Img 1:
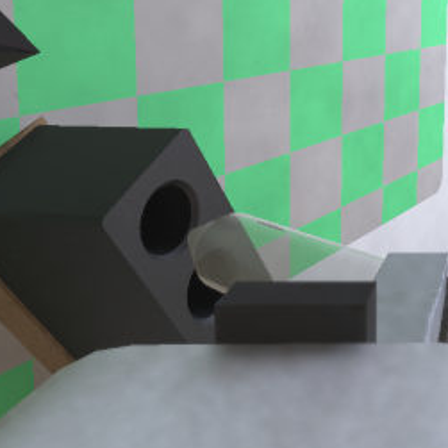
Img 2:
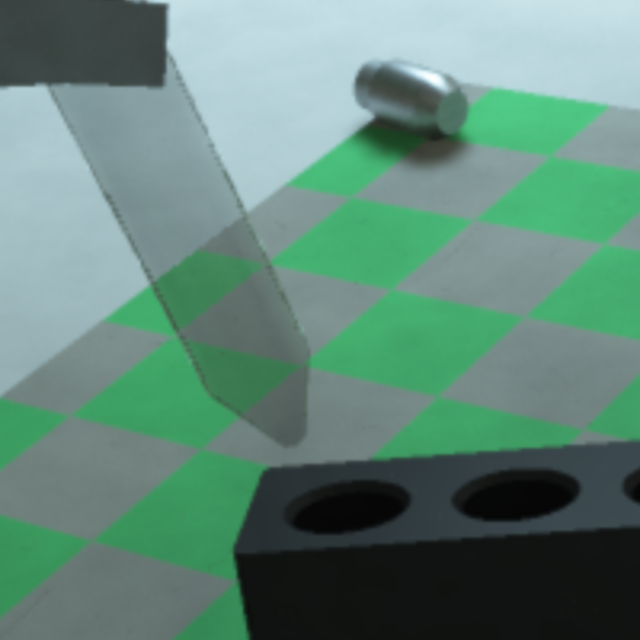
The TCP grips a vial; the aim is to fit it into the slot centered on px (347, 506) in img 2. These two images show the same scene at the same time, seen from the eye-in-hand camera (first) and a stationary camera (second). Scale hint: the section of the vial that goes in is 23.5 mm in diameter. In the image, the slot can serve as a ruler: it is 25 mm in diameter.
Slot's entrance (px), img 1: [171, 220]
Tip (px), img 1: [195, 236]
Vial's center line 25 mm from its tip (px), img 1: [237, 253]
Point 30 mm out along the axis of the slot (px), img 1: [242, 224]
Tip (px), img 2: [292, 437]
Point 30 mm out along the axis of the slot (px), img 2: [328, 381]
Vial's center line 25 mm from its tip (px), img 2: [249, 351]
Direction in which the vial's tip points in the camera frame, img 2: [0.27, 0.65, 0.71]
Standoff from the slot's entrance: 22.4 mm
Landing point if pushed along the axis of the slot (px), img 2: [307, 531]
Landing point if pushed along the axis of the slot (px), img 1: [140, 232]

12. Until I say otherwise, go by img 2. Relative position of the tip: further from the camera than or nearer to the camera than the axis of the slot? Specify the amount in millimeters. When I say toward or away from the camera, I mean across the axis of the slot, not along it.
10.5 mm nearer

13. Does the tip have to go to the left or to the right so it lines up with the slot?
Right

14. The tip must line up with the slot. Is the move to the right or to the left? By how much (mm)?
9.4 mm right

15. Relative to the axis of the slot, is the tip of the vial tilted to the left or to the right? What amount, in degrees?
13.5 degrees right

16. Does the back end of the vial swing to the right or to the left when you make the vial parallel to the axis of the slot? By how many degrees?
13.5 degrees right

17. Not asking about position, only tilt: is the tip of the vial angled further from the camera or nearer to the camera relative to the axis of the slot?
Further

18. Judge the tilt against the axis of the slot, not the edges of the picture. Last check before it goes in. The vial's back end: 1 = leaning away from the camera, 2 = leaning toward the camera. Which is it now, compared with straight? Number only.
2

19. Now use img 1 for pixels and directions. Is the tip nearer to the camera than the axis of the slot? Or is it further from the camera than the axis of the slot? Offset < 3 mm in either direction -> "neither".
Nearer

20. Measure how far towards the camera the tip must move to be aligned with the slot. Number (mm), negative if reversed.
-13.2

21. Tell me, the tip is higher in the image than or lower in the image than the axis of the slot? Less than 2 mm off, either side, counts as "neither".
Lower

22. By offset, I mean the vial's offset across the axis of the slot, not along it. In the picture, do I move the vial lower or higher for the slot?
Move it higher in the picture.
